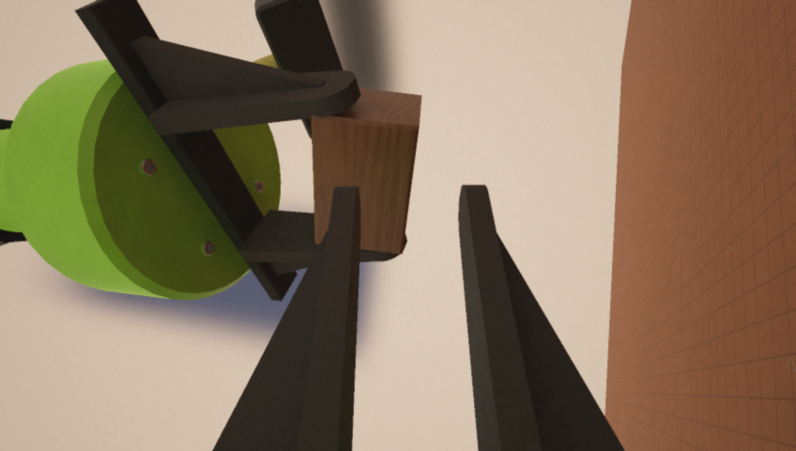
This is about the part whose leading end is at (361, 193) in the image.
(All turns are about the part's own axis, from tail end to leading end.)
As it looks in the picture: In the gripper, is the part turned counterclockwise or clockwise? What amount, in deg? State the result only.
19° clockwise
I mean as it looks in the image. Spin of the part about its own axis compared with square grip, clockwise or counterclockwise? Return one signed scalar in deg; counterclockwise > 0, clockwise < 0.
-19
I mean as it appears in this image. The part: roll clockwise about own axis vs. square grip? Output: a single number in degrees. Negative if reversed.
19
